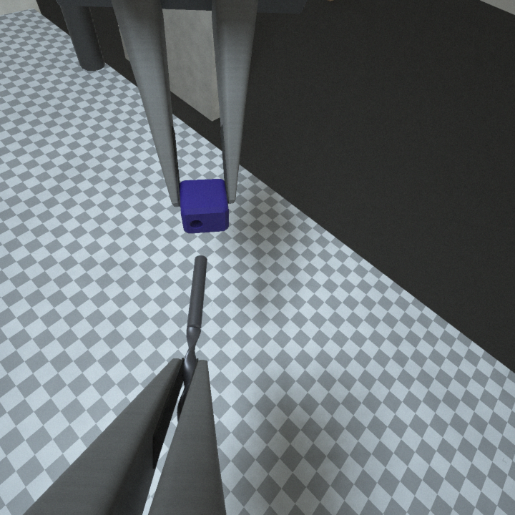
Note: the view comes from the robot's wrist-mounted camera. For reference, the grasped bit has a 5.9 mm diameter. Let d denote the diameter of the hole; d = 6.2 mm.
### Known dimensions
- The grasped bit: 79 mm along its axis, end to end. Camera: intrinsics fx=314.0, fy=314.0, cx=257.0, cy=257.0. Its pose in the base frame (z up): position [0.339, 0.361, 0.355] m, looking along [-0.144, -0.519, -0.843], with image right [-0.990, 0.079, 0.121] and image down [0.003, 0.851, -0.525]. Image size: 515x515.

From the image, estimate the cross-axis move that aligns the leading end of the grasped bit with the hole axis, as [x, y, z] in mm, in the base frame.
[1.2, 0.0, 2.7]
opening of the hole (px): [196, 224]
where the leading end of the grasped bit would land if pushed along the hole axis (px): [198, 227]
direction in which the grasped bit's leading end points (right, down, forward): [-0.02, -0.82, 0.57]
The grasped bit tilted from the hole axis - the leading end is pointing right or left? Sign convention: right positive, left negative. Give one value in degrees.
8
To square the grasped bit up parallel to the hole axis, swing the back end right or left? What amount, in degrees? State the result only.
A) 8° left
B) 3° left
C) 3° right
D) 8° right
D
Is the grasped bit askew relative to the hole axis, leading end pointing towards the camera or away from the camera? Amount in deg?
away, 1°
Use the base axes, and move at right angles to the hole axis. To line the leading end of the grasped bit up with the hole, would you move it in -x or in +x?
+x
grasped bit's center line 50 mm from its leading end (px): [190, 363]
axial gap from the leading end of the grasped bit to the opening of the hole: 18.6 mm
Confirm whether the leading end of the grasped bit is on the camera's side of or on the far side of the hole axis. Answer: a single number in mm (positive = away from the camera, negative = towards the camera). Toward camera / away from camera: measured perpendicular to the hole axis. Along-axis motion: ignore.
2.7
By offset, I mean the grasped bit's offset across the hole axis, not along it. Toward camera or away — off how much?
2.7 mm away from the camera.
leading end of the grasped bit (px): [201, 258]
